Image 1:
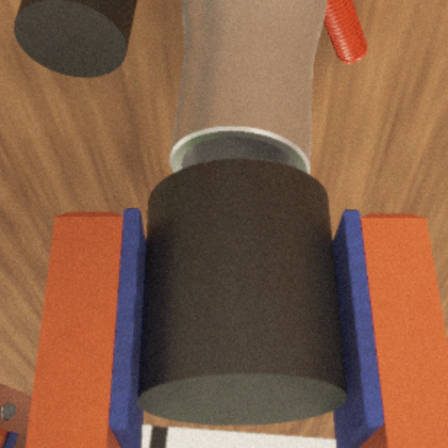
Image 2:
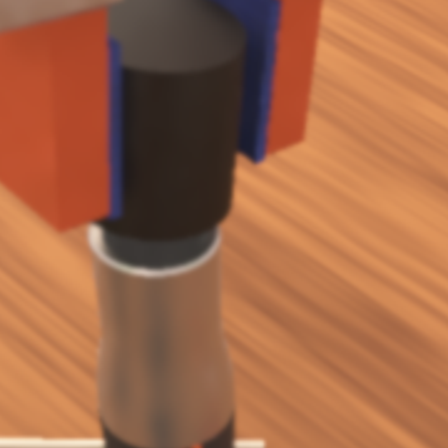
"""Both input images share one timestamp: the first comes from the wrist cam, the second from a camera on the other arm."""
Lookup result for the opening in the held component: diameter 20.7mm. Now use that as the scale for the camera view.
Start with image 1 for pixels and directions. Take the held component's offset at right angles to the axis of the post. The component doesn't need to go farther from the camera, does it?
Yes, it does.
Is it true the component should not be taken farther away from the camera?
No
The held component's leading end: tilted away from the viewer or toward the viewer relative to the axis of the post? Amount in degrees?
toward, 0.3°
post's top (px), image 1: [239, 170]
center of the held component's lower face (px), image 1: [238, 205]
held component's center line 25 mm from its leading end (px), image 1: [242, 396]
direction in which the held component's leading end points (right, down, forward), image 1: [-0.02, -0.86, 0.51]
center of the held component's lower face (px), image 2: [150, 193]
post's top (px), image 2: [155, 229]
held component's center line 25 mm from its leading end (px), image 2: [154, 30]
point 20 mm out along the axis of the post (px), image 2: [146, 113]
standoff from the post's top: 6.0 mm
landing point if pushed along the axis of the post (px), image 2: [153, 226]
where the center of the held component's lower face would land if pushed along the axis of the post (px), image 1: [241, 167]
